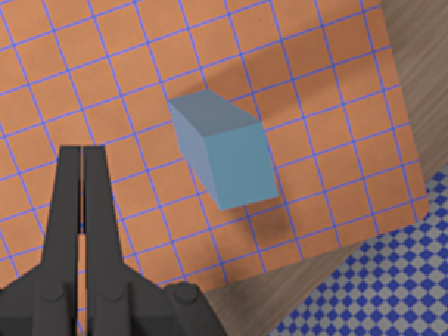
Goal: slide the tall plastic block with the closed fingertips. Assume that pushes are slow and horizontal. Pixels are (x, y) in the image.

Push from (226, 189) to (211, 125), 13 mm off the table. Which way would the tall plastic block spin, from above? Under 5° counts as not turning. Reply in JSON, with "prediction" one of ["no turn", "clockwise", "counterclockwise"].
{"prediction": "counterclockwise"}
